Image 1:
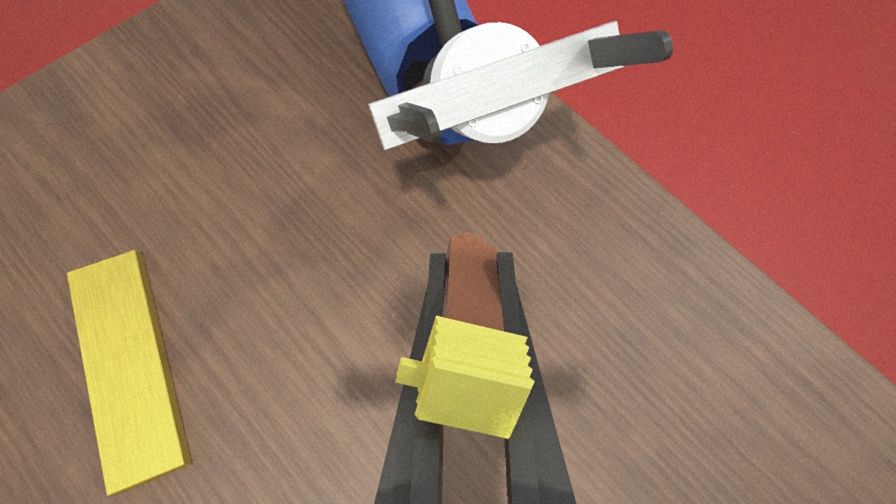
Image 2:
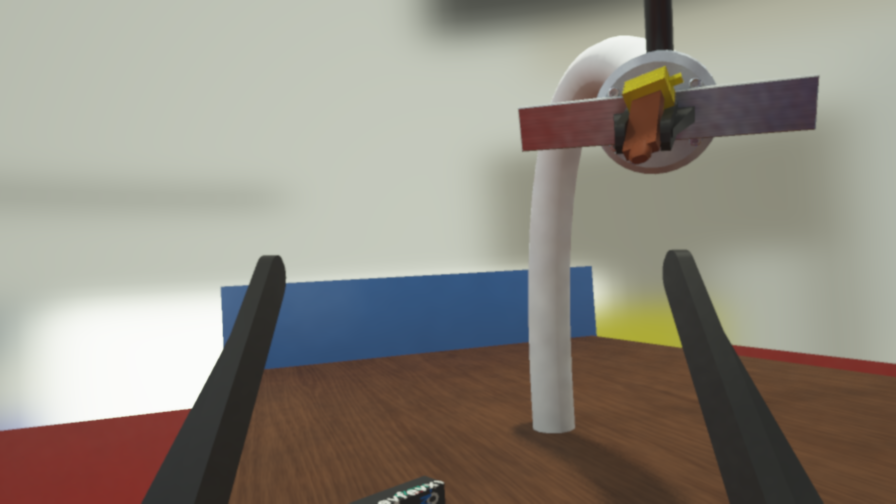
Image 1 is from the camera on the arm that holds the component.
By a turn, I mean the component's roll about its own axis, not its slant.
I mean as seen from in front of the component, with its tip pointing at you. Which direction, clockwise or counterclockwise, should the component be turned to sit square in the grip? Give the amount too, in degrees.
Clockwise, 16 degrees

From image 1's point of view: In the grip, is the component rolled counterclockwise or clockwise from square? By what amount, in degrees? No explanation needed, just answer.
Clockwise, 16 degrees

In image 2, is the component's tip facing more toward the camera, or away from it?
Toward

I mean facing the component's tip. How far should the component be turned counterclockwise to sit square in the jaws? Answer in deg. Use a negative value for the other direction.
-16

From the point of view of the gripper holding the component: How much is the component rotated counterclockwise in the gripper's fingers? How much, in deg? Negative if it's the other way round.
-16
